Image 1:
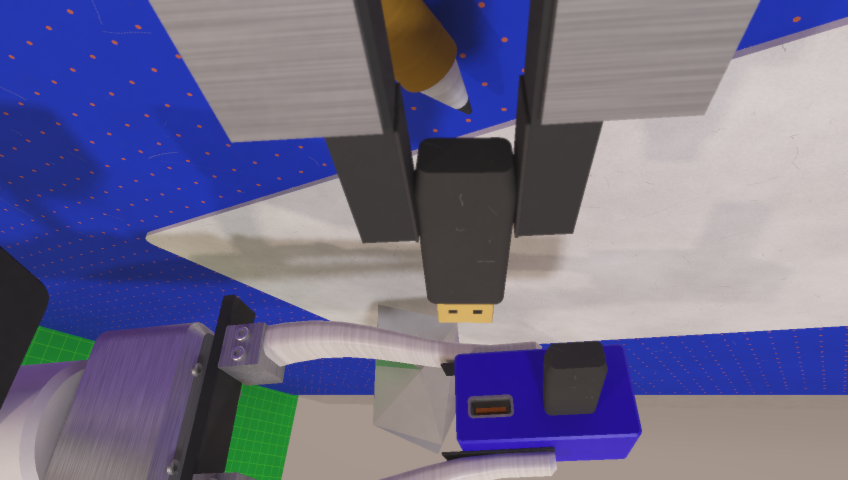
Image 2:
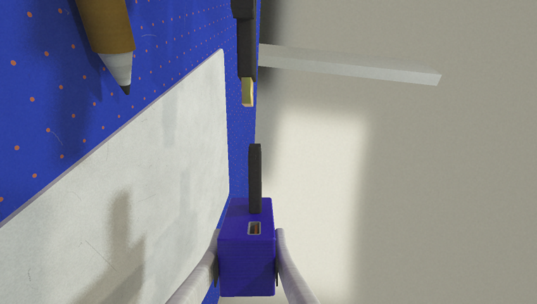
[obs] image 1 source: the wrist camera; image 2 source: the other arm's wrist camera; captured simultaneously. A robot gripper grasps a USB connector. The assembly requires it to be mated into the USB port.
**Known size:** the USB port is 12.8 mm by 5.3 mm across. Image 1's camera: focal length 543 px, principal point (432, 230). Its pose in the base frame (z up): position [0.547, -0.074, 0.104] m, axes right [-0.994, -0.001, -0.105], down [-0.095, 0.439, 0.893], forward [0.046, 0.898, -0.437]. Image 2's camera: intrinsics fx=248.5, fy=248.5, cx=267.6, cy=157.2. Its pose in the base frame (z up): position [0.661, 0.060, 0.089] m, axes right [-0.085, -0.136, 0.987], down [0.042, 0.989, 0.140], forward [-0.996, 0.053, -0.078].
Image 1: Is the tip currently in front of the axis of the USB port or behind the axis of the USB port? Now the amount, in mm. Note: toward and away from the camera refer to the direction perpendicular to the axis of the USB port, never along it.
2.5 mm behind

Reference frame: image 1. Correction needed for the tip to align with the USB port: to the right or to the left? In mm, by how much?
0.4 mm right

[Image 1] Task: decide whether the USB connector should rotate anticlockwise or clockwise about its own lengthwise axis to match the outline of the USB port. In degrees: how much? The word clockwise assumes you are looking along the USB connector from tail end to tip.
2 degrees anticlockwise
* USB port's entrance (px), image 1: (490, 406)
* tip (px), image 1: (465, 313)
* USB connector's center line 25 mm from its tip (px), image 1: (465, 255)
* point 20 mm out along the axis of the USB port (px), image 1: (485, 386)
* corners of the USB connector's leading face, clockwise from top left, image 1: (438, 304), (492, 305), (492, 323), (438, 322)
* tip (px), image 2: (247, 105)
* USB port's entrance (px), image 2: (254, 227)
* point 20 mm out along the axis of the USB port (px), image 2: (253, 192)
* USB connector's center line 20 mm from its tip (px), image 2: (247, 61)
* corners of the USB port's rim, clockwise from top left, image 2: (250, 222), (259, 222), (259, 233), (248, 234)
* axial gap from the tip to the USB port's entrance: 64.0 mm
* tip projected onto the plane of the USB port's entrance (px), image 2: (249, 228)
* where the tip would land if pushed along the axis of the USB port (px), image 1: (487, 398)
